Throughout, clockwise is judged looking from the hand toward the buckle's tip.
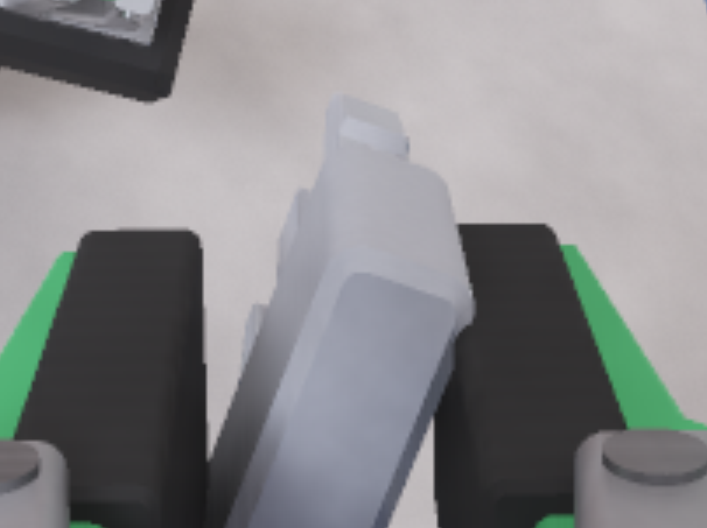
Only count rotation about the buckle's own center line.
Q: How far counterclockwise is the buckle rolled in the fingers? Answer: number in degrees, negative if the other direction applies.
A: -21
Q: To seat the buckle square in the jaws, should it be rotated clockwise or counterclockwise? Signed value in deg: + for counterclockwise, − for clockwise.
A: +21
